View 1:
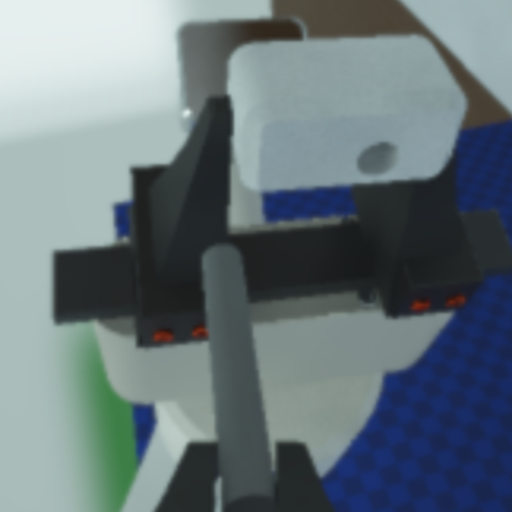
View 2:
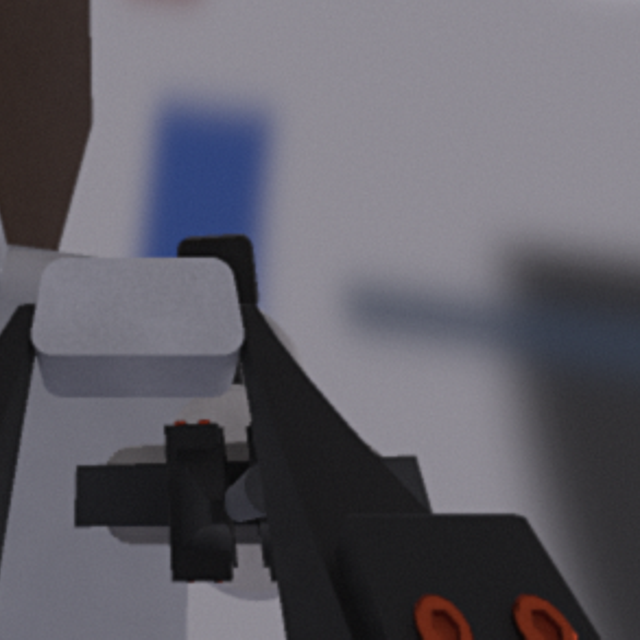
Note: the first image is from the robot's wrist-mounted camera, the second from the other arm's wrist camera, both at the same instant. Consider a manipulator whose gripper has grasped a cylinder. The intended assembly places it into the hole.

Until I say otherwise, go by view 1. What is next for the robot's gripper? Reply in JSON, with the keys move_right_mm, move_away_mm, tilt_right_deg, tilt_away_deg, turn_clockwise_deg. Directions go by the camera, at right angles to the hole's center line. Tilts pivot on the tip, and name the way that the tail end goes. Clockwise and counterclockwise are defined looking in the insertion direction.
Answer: {"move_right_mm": 30.2, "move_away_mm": -12.6, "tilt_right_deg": 0, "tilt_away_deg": 13, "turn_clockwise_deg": 0}
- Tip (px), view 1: (221, 259)
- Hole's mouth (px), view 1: (378, 159)
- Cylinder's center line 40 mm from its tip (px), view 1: (244, 456)
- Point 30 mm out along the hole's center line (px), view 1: (444, 311)
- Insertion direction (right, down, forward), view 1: [-0.18, -0.67, 0.72]
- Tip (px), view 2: (265, 488)
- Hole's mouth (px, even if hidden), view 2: (117, 362)
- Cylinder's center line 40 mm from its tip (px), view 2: (241, 501)
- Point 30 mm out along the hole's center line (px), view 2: (120, 425)
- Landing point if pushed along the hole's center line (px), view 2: (266, 486)
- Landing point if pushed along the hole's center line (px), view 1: (221, 256)
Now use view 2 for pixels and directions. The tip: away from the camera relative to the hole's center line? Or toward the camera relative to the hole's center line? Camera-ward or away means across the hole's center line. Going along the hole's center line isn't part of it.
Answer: Toward
